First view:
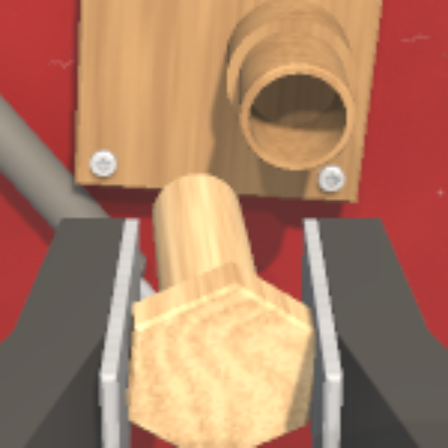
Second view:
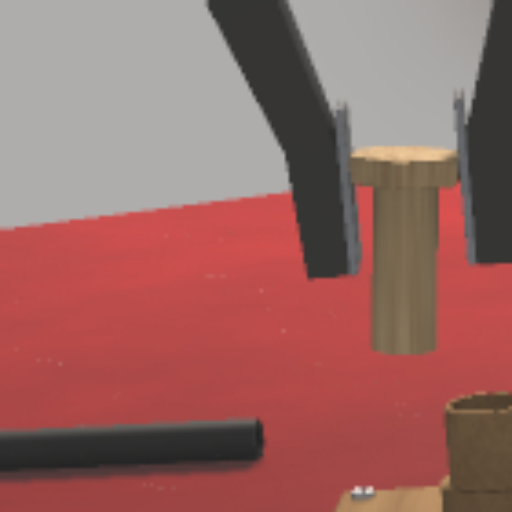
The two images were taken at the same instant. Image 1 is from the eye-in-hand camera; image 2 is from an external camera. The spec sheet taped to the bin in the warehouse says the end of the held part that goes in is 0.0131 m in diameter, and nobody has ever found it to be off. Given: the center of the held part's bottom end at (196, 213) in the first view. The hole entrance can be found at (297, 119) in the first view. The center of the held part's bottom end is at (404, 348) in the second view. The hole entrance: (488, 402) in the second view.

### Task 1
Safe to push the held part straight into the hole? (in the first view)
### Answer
Not yet. Swing the held part's tail end 6° left, pivoting on its tip. Move the held part 16.2 mm right and 7.8 mm towards the camera. Then push it straight in.
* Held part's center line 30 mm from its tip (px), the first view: (215, 331)
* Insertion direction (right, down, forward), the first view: [0.00, -0.33, 0.94]
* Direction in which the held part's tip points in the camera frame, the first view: [-0.10, -0.33, 0.94]
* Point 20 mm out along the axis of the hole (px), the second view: (479, 307)
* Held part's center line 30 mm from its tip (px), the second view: (405, 201)
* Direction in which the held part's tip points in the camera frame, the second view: [-0.02, 0.98, 0.21]
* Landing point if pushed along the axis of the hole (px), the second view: (410, 419)
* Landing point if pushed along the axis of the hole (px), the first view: (198, 169)
